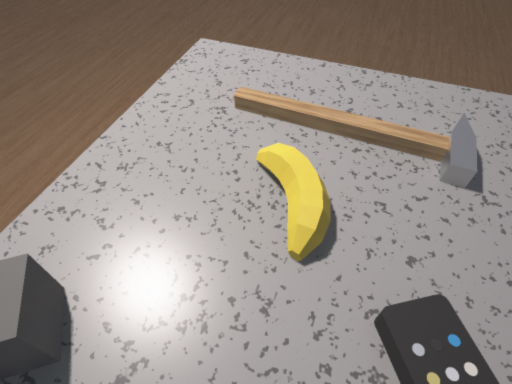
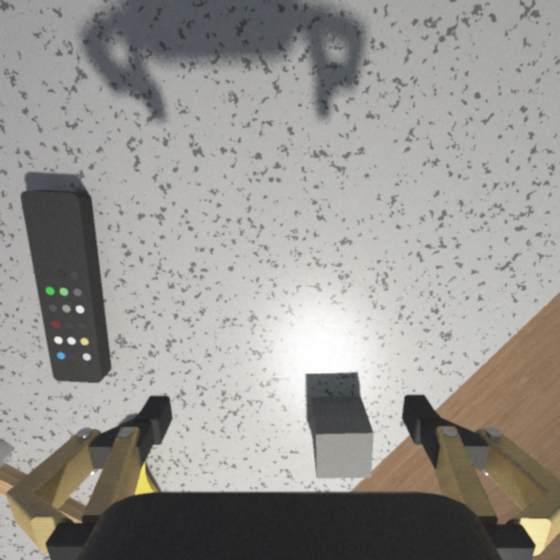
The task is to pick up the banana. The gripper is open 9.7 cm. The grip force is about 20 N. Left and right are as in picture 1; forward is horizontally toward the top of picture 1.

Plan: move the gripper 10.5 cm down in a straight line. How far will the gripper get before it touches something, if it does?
All the way
